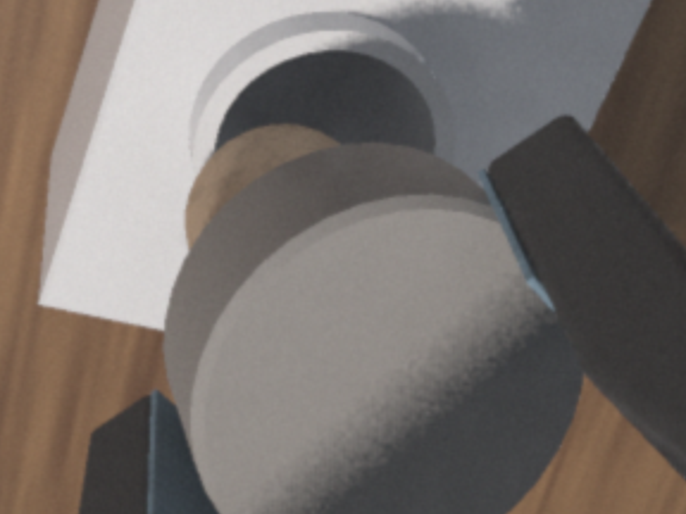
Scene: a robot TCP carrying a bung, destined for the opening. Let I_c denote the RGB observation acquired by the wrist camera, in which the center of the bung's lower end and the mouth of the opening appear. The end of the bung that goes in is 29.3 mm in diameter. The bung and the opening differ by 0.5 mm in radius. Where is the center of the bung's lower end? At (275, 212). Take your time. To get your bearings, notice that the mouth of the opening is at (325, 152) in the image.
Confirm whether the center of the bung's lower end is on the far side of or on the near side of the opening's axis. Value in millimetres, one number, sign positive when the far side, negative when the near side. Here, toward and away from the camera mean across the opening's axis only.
+4.2
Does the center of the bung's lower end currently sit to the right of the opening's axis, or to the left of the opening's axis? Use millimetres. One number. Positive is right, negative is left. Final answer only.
-8.9
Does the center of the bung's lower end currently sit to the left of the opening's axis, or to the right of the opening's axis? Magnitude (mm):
8.9 mm left
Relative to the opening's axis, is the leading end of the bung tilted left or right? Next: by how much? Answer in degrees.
9.8° left
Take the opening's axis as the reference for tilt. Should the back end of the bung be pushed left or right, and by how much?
Left, 9.8°
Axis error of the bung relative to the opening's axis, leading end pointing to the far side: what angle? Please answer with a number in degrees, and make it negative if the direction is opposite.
+4.2
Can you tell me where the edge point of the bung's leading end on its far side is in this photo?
(303, 288)
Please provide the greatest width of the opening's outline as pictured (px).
224
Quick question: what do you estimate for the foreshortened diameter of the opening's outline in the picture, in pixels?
193
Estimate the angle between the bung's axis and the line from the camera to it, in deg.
30.9
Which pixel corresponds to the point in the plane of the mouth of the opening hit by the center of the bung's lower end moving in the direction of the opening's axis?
(271, 198)
